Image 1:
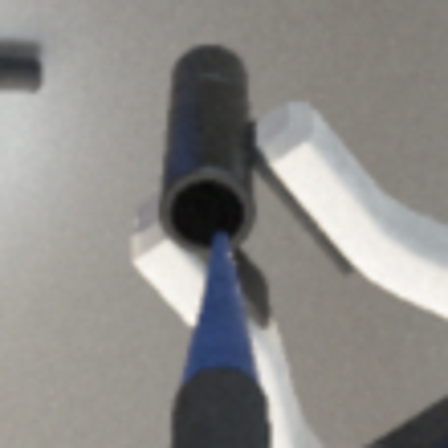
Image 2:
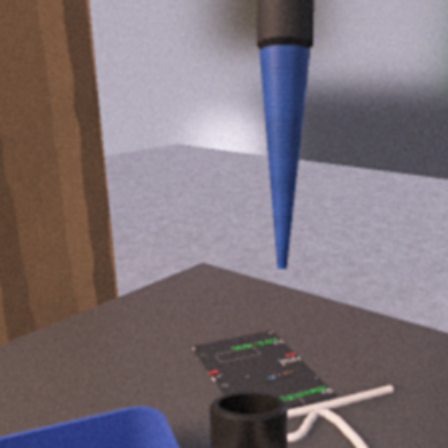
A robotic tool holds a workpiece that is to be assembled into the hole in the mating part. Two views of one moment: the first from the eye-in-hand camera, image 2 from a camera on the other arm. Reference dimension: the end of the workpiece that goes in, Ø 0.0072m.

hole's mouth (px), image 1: (207, 214)
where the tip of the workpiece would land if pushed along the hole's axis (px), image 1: (220, 167)
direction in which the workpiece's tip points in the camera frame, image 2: [-0.01, 0.99, 0.11]
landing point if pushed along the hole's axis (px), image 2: (280, 395)
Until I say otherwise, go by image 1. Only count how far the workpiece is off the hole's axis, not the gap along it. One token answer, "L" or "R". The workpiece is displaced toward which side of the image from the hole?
R
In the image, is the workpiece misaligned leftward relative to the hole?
No
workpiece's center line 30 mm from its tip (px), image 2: (284, 54)
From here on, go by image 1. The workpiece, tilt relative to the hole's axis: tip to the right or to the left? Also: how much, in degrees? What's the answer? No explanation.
0 deg
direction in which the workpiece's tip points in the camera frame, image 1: [0.00, -0.38, 0.92]
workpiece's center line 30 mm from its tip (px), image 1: (221, 401)
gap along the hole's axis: 19 mm
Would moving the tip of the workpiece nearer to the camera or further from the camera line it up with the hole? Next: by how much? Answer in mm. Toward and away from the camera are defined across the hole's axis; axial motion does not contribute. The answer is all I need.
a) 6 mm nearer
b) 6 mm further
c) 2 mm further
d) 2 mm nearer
b
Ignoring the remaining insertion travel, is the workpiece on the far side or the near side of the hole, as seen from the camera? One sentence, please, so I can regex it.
It is on the near side.
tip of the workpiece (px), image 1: (220, 240)
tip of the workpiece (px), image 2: (282, 268)
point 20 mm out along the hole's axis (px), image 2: (249, 263)
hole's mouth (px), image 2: (248, 403)
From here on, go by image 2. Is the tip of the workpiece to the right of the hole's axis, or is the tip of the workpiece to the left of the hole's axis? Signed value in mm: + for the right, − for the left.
5
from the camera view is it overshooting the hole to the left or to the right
to the right
